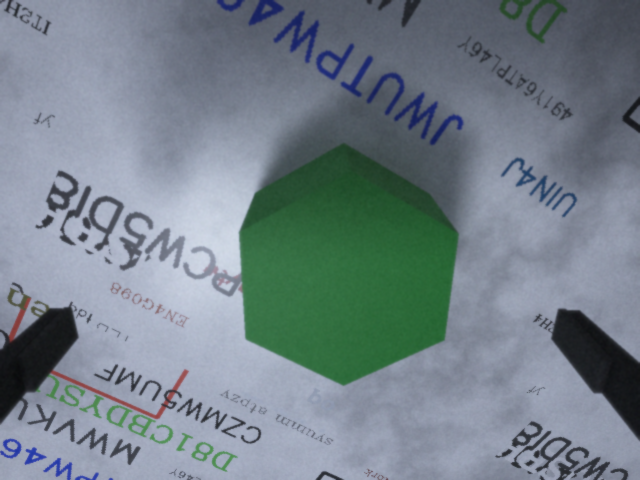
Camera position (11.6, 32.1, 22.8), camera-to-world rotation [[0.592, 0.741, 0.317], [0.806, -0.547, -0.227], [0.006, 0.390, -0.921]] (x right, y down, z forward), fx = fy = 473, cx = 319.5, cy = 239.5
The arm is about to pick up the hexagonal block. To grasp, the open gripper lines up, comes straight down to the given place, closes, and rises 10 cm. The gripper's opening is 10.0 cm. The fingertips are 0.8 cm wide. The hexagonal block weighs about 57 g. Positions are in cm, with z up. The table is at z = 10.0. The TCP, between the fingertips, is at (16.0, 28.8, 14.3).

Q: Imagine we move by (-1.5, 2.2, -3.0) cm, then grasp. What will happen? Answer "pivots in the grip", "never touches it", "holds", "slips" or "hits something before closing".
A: slips

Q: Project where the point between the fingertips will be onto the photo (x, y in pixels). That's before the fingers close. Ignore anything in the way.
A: (351, 169)

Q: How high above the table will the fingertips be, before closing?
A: 1.4 cm

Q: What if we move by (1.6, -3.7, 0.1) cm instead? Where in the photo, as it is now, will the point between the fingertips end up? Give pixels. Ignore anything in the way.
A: (232, 449)

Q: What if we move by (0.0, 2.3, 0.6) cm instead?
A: (415, 278)
